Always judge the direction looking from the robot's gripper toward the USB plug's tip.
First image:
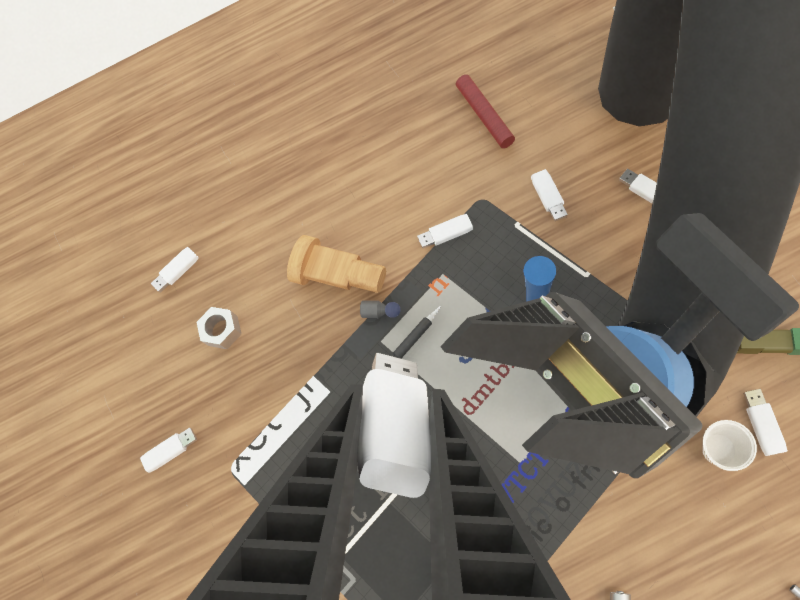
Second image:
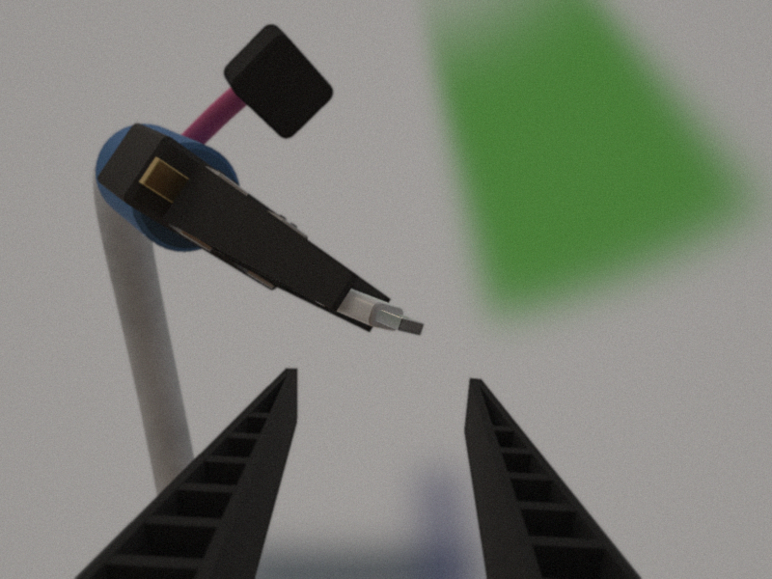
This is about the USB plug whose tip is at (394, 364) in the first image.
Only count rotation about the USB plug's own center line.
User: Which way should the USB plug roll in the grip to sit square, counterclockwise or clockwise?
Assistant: counterclockwise
